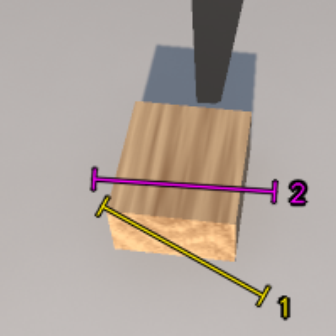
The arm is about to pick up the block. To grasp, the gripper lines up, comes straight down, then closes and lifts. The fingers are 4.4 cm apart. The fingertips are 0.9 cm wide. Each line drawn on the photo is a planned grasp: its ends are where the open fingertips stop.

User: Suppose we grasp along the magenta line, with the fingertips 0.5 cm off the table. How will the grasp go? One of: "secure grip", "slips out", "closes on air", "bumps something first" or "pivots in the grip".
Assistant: secure grip
